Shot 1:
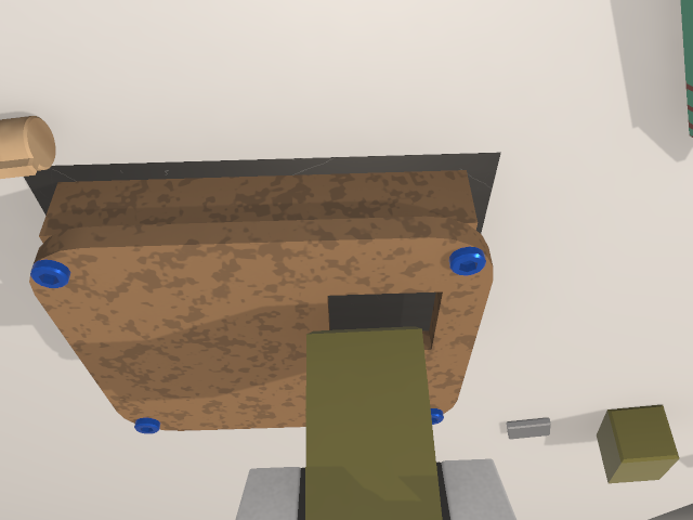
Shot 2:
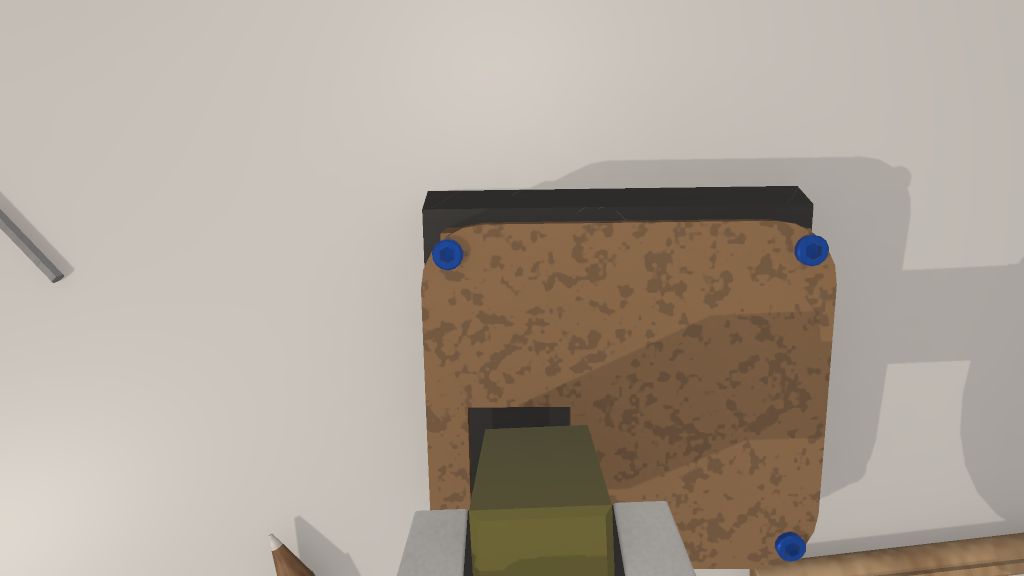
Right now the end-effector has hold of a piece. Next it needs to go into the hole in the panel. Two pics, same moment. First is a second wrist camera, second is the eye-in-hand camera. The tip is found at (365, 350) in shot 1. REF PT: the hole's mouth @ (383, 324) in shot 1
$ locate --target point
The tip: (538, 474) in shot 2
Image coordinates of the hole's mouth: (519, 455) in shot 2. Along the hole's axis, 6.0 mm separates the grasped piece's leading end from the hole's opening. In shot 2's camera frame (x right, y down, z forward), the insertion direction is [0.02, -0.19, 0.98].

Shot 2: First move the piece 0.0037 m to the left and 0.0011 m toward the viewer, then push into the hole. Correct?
Not yet. Swing the piece's rear end 5° away from the viewer, pivoting on its tip. Roll it 2° clockwise, as seen from its rear end. Then make that move, and slide it straight in.
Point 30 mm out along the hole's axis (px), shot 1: (395, 486)
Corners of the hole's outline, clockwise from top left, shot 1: (327, 295), (442, 291), (431, 349), (330, 353)
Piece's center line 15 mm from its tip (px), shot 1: (369, 432)
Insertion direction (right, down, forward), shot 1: [-0.03, -0.78, 0.62]
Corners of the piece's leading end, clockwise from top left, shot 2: (491, 432), (581, 428), (585, 515), (496, 519)
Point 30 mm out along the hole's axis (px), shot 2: (517, 540)
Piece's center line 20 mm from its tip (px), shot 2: (541, 522)
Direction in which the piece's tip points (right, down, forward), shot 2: [0.02, -0.10, 0.99]
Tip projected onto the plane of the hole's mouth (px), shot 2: (538, 460)
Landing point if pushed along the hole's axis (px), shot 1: (363, 321)
